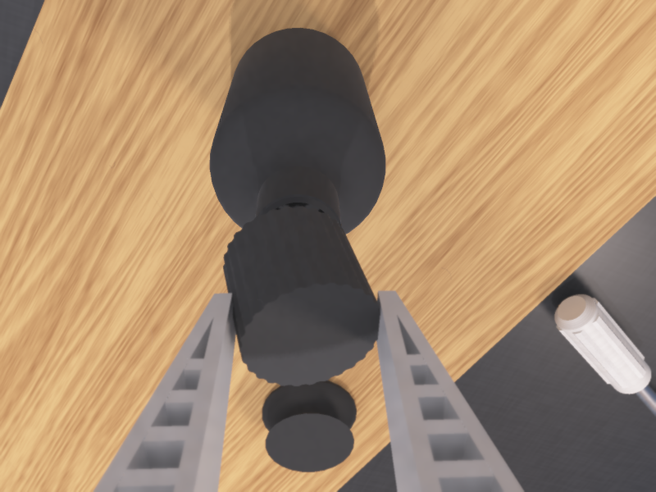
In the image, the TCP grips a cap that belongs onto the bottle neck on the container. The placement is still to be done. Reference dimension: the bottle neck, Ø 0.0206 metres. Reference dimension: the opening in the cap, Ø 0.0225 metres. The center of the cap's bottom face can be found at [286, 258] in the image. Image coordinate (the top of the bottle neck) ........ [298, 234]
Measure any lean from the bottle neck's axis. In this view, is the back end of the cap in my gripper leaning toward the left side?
No

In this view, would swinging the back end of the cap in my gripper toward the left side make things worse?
No

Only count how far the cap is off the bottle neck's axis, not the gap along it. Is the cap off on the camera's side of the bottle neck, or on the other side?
the camera's side

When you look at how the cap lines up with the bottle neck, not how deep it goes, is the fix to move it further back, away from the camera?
Yes

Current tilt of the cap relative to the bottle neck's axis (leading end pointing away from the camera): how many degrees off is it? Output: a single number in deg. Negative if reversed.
-6
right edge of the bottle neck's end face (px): [340, 235]
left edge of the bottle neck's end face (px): [255, 233]
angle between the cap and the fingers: 15 degrees
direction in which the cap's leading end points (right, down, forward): [-0.26, -0.62, 0.74]
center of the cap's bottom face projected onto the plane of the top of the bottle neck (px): [288, 225]
